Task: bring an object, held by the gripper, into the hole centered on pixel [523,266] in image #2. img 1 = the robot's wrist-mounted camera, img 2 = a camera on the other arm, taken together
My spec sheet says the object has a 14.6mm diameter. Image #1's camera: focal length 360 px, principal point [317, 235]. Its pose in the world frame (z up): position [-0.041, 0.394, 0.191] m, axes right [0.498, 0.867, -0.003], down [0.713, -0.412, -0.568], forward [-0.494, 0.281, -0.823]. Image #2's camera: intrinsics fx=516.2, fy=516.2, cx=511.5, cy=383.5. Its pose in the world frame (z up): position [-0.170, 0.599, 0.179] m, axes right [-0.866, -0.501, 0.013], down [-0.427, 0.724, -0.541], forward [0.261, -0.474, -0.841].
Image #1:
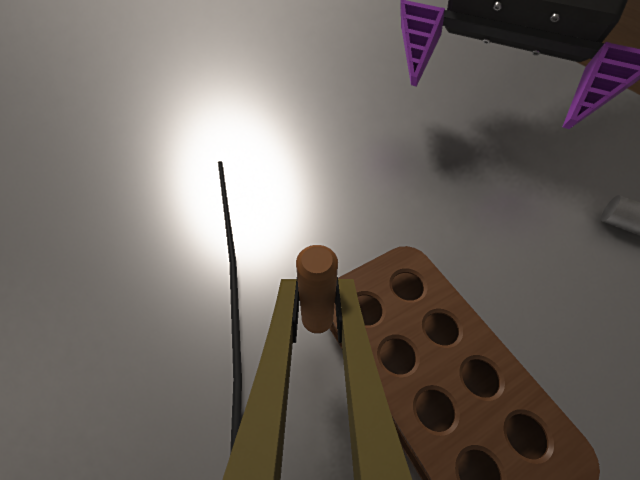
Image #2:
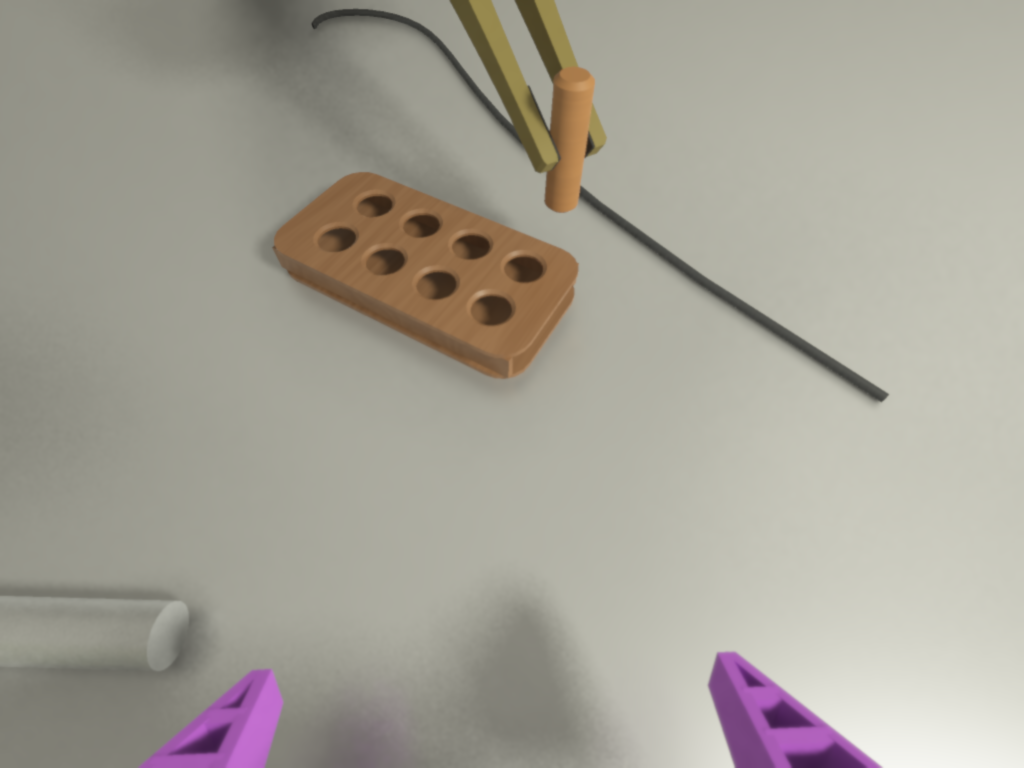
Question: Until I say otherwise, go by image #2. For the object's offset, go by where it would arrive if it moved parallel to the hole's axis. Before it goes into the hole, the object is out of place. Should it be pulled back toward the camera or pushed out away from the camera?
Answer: Pulled back

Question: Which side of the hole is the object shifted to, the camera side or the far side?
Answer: The far side, 24 mm.

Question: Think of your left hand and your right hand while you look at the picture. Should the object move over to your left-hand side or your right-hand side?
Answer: It should move over to the left-hand side.
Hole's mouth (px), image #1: [366, 308]
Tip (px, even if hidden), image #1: [317, 319]
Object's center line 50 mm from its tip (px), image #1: [317, 266]
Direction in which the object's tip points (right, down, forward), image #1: [0.00, 0.57, 0.82]
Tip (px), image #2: [560, 205]
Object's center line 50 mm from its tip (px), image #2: [573, 87]
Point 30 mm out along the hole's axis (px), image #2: [526, 209]
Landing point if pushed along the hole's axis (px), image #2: [557, 231]
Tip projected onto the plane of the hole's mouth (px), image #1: [317, 330]

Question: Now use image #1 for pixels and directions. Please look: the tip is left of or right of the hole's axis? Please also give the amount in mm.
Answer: Left, 23 mm

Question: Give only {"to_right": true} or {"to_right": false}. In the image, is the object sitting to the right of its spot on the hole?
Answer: {"to_right": false}
